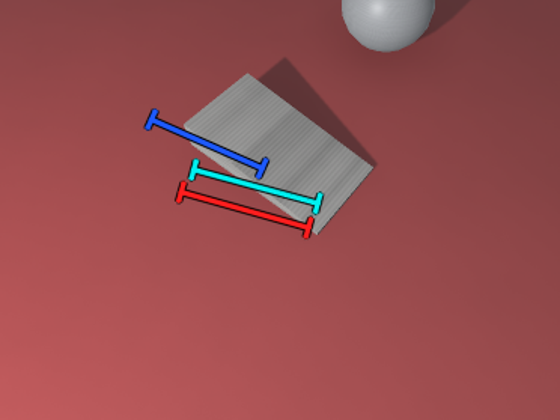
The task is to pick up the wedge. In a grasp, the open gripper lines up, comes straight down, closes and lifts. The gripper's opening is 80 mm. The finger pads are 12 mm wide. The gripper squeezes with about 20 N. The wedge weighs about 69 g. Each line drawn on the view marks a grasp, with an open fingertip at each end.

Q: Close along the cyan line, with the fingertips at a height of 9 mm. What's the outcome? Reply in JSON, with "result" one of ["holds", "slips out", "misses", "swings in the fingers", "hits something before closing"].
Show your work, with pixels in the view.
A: Open fingertips: (193, 169) and (317, 203)
Way in: clear.
The fingers overlap it by 5 mm from their tips.
They meet a corner or a slope.
That's too steep for friction to hold.
Answer: {"result": "slips out"}
